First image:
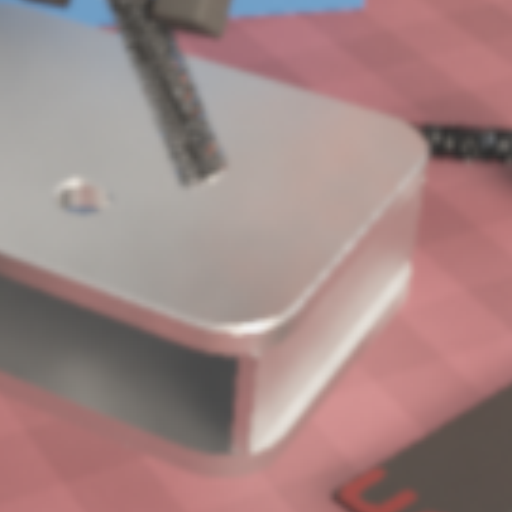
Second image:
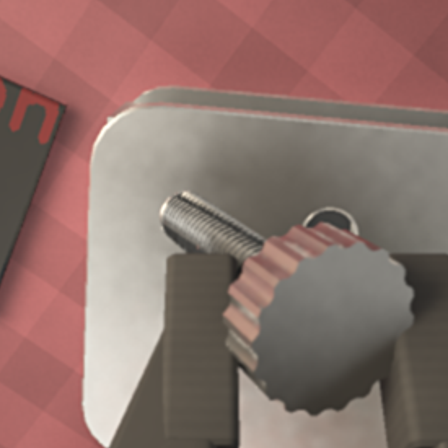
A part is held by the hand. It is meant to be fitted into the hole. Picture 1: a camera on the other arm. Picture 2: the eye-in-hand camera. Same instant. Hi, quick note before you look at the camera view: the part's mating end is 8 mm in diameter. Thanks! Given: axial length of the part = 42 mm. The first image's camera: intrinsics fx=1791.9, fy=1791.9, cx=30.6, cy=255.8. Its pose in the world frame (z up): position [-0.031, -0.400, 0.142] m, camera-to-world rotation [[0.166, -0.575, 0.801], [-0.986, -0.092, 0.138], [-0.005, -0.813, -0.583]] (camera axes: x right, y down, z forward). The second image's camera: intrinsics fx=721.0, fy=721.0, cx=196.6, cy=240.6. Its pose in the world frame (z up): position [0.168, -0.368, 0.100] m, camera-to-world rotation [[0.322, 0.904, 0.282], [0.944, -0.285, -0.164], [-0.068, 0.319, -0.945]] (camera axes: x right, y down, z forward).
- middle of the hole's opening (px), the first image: (82, 196)

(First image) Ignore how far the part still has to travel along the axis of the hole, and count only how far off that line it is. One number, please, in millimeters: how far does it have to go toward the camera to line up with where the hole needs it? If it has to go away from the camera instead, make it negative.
-17 mm

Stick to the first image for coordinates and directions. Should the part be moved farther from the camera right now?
Yes
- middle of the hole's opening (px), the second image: (329, 234)
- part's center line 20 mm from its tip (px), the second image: (240, 259)
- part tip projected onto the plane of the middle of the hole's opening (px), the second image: (190, 189)
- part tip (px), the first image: (204, 175)
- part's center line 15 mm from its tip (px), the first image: (167, 86)
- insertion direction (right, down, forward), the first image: [0.01, 0.81, 0.58]
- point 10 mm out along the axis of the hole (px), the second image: (335, 254)
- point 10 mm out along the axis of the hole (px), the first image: (83, 144)

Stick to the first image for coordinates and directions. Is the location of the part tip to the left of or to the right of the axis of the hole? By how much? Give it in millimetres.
19 mm right

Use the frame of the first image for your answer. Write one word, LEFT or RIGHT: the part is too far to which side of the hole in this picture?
RIGHT
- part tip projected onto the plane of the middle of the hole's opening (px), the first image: (199, 261)

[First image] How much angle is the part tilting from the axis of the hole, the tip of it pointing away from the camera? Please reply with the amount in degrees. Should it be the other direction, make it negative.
-13
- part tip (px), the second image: (182, 215)
